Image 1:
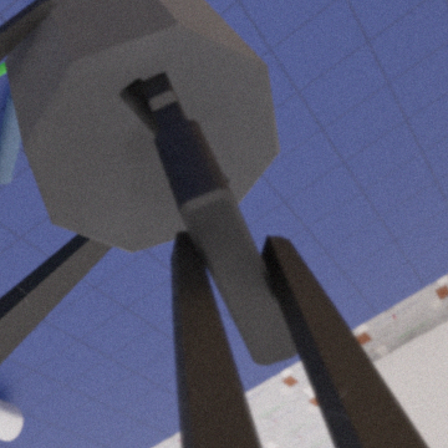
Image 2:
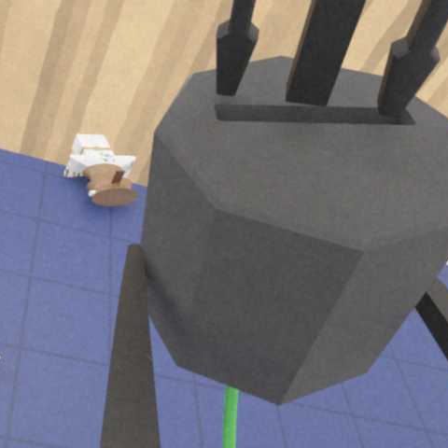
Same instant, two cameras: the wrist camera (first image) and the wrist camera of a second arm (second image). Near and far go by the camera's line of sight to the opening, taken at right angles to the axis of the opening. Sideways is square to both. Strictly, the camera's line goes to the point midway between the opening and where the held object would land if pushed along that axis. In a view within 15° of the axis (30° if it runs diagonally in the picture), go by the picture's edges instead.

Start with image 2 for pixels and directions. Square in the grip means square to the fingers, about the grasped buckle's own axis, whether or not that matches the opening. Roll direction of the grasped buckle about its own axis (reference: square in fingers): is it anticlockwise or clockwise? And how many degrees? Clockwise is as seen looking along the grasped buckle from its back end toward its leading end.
31° anticlockwise
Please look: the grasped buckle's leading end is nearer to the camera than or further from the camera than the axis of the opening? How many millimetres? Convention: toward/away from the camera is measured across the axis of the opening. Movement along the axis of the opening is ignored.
0.6 mm further
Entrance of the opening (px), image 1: (176, 140)
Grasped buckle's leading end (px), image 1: (180, 136)
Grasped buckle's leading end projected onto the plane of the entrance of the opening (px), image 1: (177, 130)
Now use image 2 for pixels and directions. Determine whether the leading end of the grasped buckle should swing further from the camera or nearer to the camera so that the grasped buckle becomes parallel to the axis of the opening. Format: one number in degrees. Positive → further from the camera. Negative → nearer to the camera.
-4
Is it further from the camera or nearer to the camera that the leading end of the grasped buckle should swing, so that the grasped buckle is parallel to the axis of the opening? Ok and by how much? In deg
4° nearer
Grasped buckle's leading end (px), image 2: (305, 97)
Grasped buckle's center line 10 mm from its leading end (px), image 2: (320, 50)
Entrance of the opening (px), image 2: (312, 114)
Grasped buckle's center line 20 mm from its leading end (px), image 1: (202, 187)
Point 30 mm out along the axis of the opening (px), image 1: (221, 216)
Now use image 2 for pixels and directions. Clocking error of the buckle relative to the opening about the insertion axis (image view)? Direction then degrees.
CW 13 deg
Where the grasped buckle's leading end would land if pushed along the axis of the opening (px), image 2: (300, 110)
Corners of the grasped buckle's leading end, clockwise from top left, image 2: (218, 78), (397, 100), (400, 117), (215, 94)
